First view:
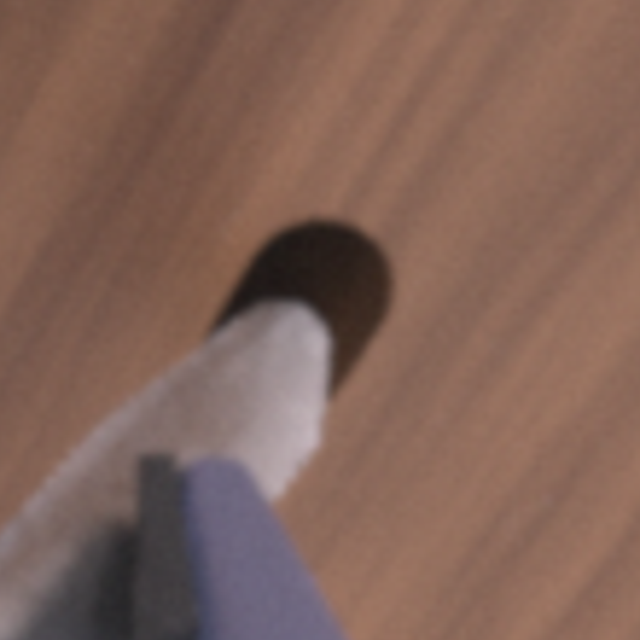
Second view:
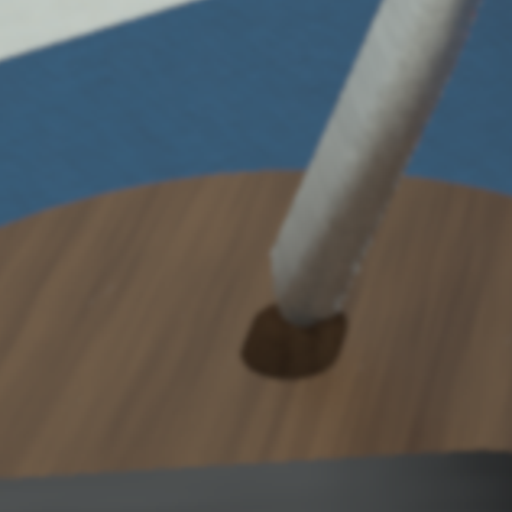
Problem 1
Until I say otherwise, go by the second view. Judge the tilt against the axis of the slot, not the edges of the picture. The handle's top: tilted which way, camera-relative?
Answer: Toward the camera.
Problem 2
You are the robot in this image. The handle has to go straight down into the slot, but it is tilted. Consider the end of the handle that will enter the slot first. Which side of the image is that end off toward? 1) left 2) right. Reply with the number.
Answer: 1
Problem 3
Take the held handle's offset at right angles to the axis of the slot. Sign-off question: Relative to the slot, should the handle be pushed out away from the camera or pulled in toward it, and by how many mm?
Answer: In toward the camera, 4 mm
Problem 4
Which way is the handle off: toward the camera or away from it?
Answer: Away from the camera, 4 mm.
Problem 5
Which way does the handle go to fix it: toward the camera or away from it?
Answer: Toward the camera, 4 mm.
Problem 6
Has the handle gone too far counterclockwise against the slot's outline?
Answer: Yes
